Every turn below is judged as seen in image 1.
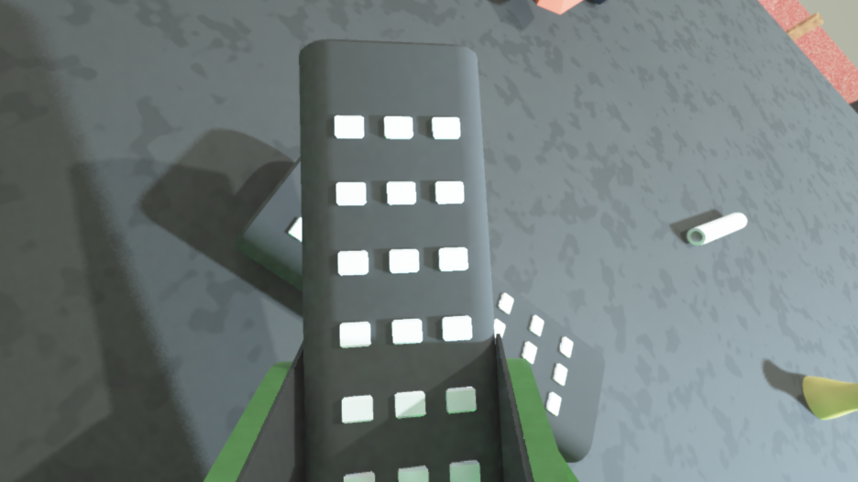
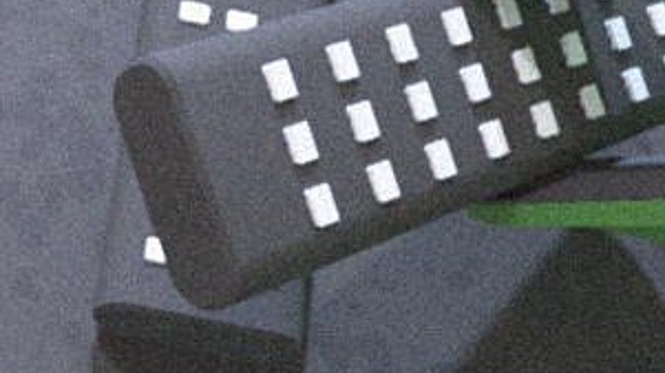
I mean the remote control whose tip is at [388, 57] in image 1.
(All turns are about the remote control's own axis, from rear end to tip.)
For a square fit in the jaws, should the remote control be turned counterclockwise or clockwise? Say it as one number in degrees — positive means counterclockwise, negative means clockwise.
+15
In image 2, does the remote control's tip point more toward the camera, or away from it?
toward
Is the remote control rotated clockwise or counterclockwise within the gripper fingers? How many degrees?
15° clockwise
